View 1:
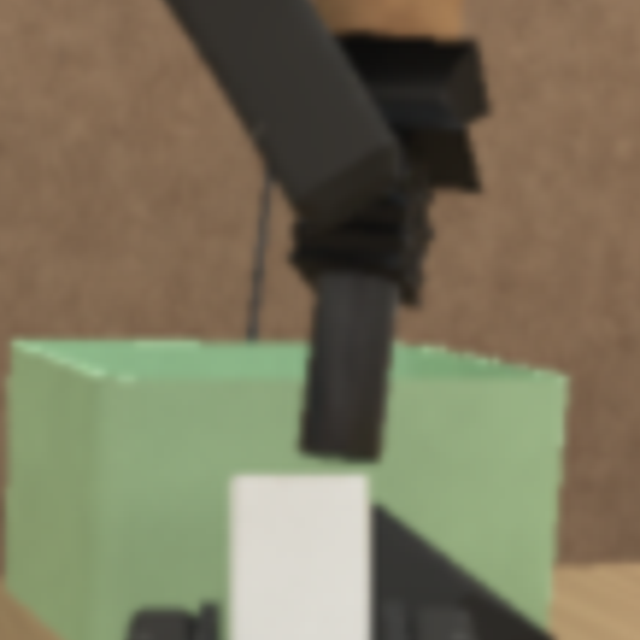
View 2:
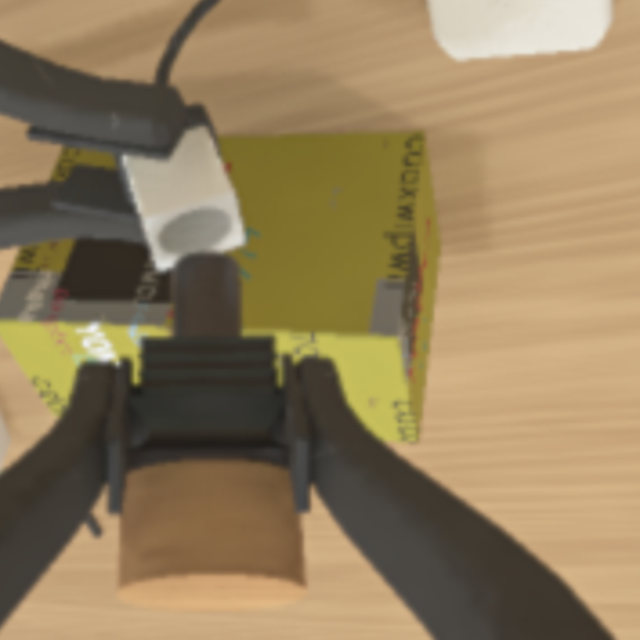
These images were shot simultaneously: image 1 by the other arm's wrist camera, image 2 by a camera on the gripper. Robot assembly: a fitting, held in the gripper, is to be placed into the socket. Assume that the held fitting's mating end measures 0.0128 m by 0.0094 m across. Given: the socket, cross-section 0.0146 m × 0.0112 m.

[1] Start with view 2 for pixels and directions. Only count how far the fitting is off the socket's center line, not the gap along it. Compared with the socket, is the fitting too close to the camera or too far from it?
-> Too far
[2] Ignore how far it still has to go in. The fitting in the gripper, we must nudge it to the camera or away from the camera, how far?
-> To the camera, 4 mm.
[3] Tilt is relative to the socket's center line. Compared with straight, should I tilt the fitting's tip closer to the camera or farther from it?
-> Farther from the camera.
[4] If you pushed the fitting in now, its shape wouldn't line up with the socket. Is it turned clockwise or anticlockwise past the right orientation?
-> It's turned clockwise past it.
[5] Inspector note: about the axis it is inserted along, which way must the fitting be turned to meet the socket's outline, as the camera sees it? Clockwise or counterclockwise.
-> counterclockwise
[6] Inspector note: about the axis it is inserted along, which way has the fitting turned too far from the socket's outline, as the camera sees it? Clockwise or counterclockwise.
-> clockwise
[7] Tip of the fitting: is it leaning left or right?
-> Right.
